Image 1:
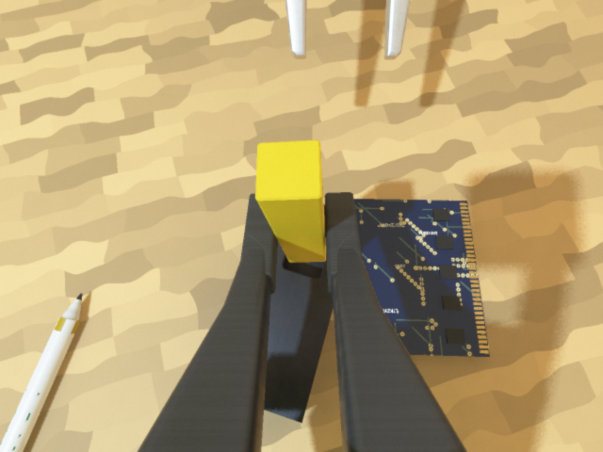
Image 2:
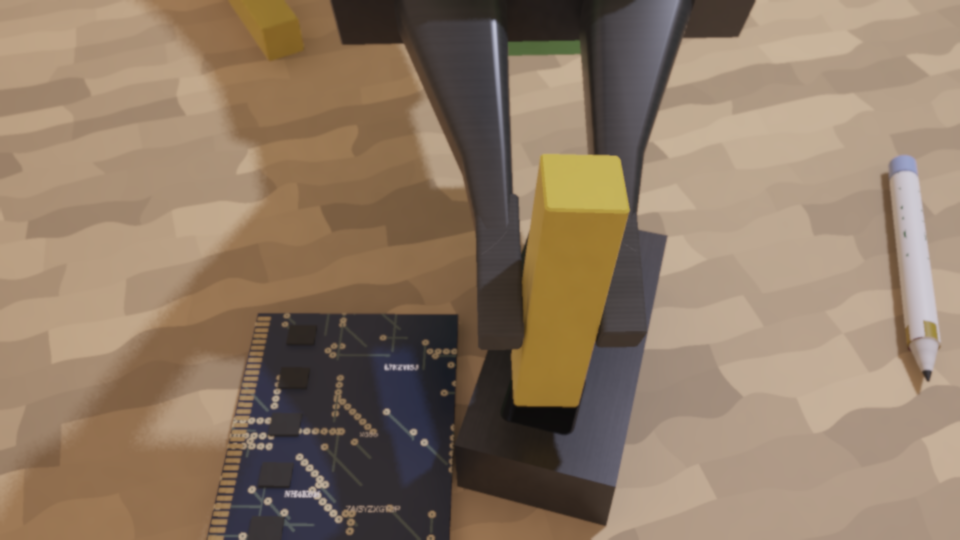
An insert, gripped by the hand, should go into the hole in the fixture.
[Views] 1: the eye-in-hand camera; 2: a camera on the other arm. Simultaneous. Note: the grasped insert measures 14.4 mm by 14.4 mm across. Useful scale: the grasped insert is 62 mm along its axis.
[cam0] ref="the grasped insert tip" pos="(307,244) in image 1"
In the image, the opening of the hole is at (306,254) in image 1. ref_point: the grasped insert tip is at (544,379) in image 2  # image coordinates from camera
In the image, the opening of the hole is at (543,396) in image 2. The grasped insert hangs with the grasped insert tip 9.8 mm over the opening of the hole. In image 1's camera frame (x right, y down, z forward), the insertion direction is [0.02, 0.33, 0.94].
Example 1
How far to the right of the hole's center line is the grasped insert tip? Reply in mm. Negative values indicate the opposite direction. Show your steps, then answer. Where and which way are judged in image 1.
Lower end at (307,244), hole at (306,254)
Gap along the axis ≈ 9.8 mm
Pushed straight in, it lands at (307,250)
Its miss has a component of 1.0 px right
Scale that way ≈ 2.4 px/mm
Offset = 1.0 / 2.4 = 0.4 mm
=> 0.4
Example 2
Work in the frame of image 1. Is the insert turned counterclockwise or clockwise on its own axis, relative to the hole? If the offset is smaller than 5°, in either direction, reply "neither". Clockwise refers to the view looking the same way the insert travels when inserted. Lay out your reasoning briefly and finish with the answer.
Across its lower end, its midline runs from (289,244) to (324,243)
Matched to the hole, that would run from (290,239) to (323,248)
So it's rolled about 17° counterclockwise
=> Counterclockwise
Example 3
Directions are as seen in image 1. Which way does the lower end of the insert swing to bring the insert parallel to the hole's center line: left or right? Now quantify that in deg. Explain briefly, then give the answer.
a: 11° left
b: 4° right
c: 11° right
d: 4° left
Lower end at (307,244)
50 mm back along its center line: (293,190)
If it were straight, that would be at (306,188)
The difference has a component of 13.0 px left
At about 3.98 px/mm, that's 13.0 / 3.98 = 3.3 mm
Its top leans asin(3.3 / 50) = 4° that way, so its lower end points right
=> d
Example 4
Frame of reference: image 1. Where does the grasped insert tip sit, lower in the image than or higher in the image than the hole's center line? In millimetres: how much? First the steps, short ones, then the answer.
Lower end at (307,244), hole at (306,254)
Gap along the axis ≈ 9.8 mm
Pushed straight in, it lands at (307,250)
Its miss has a component of 3.7 px toward the top of the picture
Scale that way ≈ 2.33 px/mm
Offset = 3.7 / 2.33 = 1.6 mm
=> 1.6 mm higher
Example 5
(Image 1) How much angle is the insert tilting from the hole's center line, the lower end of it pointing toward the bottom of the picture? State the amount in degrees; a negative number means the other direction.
-1
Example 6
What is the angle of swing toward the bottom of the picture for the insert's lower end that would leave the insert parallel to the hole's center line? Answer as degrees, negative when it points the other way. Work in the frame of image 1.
1
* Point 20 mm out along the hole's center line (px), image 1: (305,240)
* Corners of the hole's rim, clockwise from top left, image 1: (293,231), (330,241), (319,279), (281,267)
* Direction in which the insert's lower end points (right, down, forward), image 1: [0.08, 0.32, 0.94]
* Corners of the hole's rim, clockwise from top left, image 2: (518,361), (585,376), (570,435), (500,417)
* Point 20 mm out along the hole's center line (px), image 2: (547,348)
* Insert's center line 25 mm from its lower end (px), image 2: (557,311)
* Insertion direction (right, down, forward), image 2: [0.01, 0.65, 0.76]
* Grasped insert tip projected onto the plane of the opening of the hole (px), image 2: (542,402)
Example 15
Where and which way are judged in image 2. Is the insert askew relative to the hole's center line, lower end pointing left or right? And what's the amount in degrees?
4° left
